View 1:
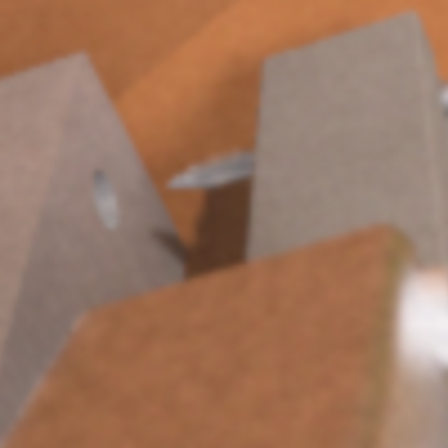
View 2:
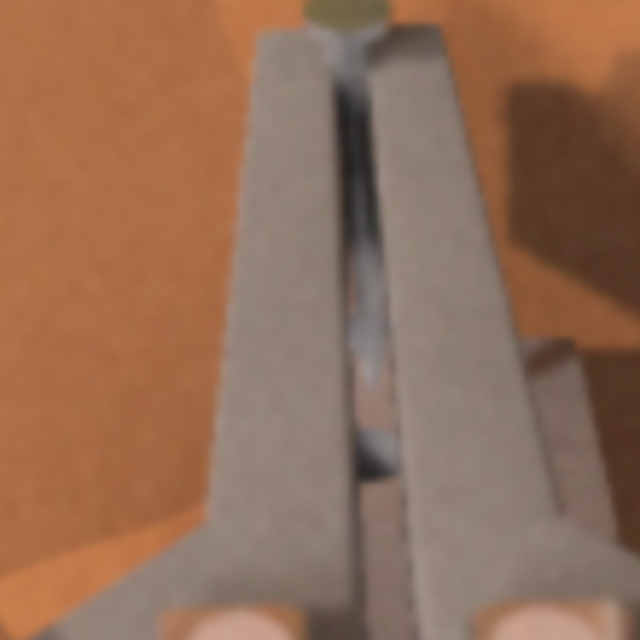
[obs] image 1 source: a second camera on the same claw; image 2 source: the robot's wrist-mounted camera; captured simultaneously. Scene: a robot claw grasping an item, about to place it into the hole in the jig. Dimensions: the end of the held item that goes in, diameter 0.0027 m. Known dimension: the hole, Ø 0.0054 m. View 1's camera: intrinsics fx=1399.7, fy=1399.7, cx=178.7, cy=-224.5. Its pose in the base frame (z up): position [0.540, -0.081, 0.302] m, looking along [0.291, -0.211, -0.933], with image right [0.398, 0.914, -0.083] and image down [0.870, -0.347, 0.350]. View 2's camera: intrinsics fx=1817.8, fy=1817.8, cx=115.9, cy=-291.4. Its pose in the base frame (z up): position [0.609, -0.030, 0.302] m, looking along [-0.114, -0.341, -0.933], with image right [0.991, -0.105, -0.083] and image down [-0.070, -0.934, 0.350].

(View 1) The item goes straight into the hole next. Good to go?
Yes. It's lined up and straight, so push it straight in.
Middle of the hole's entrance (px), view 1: (105, 199)
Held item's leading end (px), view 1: (168, 185)
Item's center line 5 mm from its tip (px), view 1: (218, 169)
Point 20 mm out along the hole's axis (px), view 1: (307, 136)
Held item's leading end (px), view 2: (373, 386)
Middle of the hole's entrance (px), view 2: (369, 455)
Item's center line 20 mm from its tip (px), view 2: (356, 150)
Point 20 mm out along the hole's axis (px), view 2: (353, 226)
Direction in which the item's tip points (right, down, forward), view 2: [0.11, 0.93, 0.34]
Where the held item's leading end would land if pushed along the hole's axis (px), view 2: (378, 453)
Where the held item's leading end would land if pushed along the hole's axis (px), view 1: (108, 203)
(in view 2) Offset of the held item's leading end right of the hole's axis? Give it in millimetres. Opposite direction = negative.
0.6
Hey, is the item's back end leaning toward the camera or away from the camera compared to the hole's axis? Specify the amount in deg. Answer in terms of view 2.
0°
